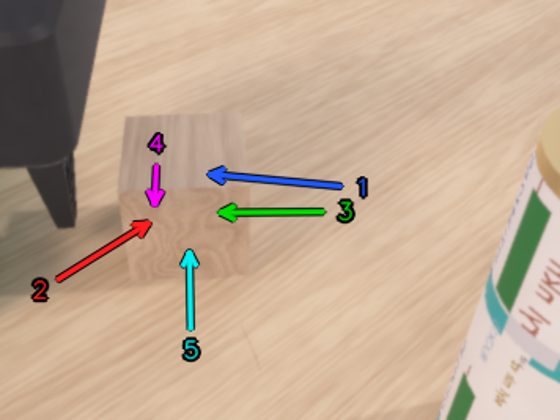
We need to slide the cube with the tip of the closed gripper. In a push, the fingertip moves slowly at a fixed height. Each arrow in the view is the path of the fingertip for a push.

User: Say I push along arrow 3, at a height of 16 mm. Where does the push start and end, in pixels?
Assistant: From [322, 211] to [221, 212]

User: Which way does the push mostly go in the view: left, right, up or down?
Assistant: left

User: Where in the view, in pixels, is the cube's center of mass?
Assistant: [186, 195]

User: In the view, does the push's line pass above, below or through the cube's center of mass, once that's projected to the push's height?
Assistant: Through it

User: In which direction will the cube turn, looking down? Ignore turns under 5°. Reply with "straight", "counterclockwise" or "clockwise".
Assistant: straight
